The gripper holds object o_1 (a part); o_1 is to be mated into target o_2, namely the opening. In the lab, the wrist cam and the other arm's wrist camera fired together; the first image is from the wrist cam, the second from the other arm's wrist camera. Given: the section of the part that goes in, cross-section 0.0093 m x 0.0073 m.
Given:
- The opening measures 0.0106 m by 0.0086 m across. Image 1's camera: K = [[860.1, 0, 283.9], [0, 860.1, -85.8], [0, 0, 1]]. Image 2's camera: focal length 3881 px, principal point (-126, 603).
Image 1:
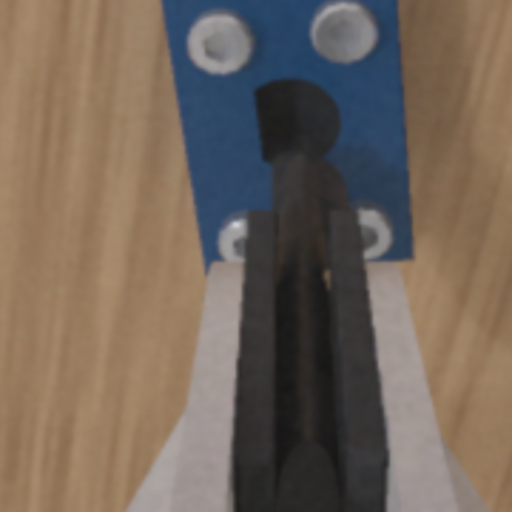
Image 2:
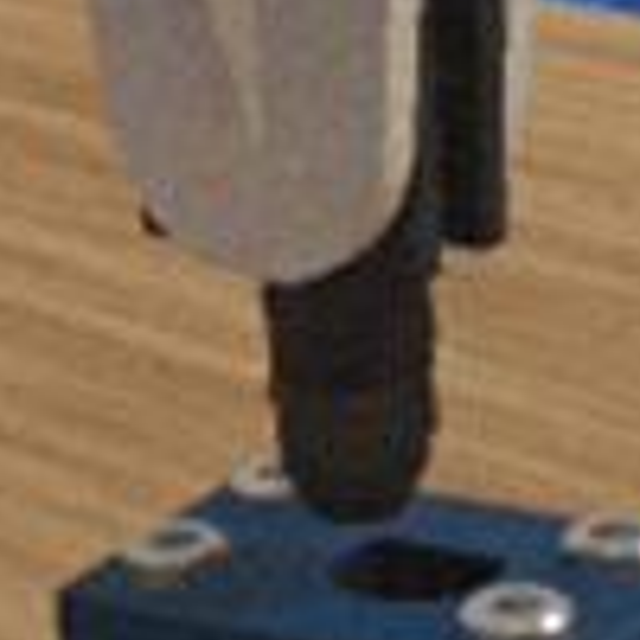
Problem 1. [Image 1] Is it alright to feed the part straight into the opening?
Not yet. Twist the part 6° counterclockwise, as seen from its tail end. Shift the part 1 mm left and 4 mm to the near side. Then slide it straight in.
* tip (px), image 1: (298, 174)
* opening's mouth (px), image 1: (289, 123)
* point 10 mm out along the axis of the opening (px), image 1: (290, 183)
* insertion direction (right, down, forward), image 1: [0.00, -0.32, 0.95]
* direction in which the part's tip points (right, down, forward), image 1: [0.00, -0.32, 0.95]
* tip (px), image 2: (357, 507)
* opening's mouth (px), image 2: (417, 567)
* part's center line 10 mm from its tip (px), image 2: (349, 352)
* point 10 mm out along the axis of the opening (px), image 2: (410, 412)
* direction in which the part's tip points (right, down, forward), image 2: [0.10, 0.92, 0.39]
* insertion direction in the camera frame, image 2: [0.10, 0.92, 0.39]
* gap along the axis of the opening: 4 mm
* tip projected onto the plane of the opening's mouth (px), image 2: (360, 560)
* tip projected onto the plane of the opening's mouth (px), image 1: (298, 153)
